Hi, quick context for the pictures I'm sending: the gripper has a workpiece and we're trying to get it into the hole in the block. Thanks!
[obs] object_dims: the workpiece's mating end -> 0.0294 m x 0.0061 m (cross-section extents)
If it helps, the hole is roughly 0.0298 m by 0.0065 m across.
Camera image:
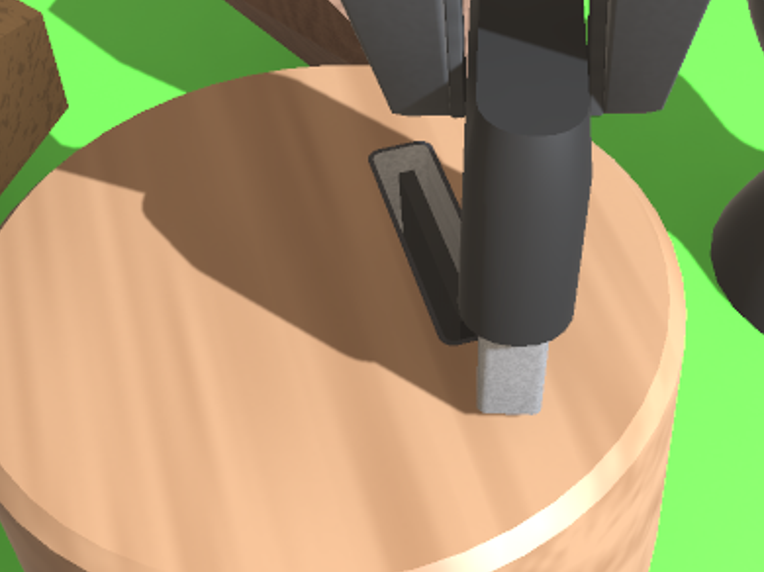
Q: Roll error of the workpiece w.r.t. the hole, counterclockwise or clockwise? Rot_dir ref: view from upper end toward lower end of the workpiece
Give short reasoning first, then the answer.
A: Across its lower end, its midline runs from (479, 298) to (539, 301)
Matched to the hole, that would run from (480, 305) to (537, 293)
So it's rolled about 19° clockwise
Answer: Clockwise

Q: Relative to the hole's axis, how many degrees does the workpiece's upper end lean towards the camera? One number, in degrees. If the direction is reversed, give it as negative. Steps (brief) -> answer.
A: If it were straight, the workpiece would be seen about 43° from end-on
It's seen about 43° from end-on
Its upper end leans 43 - 43 = 0°
Answer: 0

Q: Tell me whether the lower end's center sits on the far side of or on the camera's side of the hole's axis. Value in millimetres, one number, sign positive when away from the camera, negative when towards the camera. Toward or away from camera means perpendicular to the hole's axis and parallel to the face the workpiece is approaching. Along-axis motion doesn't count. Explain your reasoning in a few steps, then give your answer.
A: Lower end at (509, 299), hole at (435, 236)
Gap along the axis ≈ 1.4 mm
Pushed straight in, it lands at (509, 309)
Its miss has a component of 74.9 px towards the camera
Scale that way ≈ 6.93 px/mm
Offset = 74.9 / 6.93 = 10.8 mm
Answer: -10.8

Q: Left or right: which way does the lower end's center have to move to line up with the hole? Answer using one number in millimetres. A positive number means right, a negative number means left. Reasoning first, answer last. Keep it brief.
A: Lower end at (509, 299), hole at (435, 236)
Gap along the axis ≈ 1.4 mm
Pushed straight in, it lands at (509, 309)
Its miss has a component of 71.9 px right
Scale that way ≈ 9.59 px/mm
Offset = 71.9 / 9.59 = 7.5 mm
Answer: -7.5
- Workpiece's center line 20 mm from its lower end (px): (521, 150)
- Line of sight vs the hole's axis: 45°
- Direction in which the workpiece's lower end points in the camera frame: [-0.03, 0.68, 0.73]
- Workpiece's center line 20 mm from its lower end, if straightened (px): (509, 150)
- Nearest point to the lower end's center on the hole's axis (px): (434, 226)
